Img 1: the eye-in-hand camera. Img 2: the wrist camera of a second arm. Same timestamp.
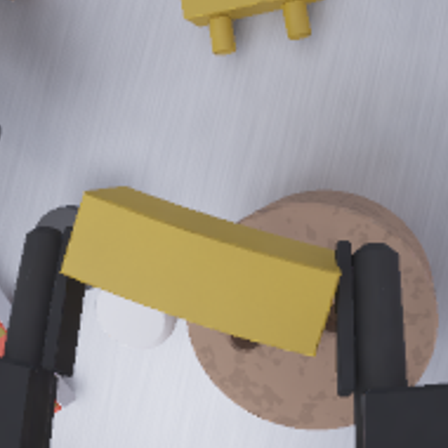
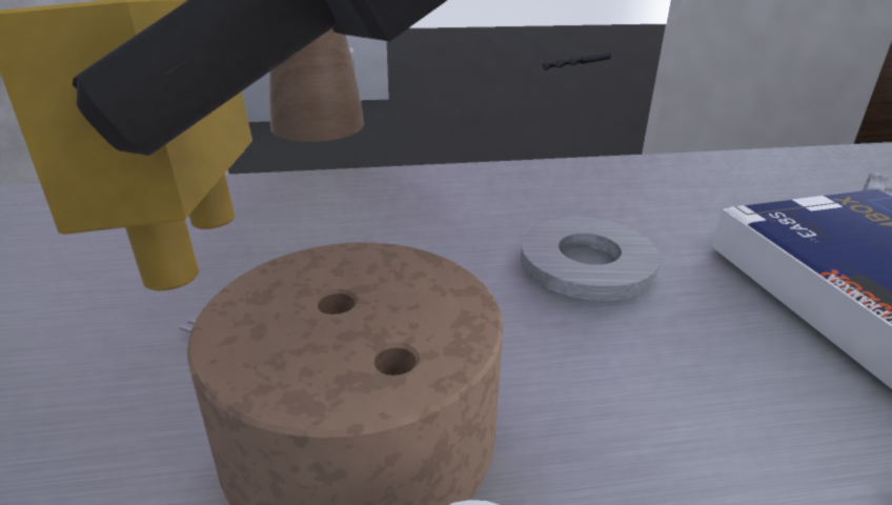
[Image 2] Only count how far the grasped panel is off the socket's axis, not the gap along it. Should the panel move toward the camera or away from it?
away

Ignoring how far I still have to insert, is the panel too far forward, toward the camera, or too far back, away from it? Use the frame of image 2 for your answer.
It's too far forward.

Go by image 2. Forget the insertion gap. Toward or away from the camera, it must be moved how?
Away from the camera

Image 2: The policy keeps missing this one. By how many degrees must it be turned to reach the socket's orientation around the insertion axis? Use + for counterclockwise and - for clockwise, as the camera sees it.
31.1°

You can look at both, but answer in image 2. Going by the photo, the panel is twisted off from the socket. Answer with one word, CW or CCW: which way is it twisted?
CW

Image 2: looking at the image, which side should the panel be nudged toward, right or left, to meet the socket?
right

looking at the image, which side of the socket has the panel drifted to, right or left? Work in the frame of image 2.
left

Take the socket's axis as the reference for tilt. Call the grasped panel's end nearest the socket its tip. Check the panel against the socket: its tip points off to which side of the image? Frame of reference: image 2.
Right

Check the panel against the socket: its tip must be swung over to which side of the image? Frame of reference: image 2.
Left

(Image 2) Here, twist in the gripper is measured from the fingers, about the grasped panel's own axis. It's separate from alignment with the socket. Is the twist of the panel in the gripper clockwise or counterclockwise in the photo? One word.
clockwise

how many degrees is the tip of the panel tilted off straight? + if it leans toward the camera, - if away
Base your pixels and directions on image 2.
+8.7°

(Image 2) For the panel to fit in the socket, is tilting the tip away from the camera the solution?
Yes

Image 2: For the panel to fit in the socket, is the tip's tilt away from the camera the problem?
No
